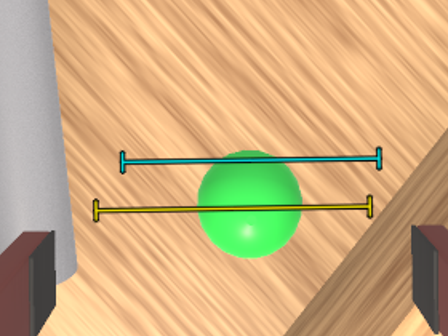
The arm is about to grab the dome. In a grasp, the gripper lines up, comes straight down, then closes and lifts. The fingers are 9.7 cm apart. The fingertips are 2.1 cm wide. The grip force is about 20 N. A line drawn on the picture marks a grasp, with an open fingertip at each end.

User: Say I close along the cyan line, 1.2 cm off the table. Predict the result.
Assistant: It slips out of the fingers as they lift.
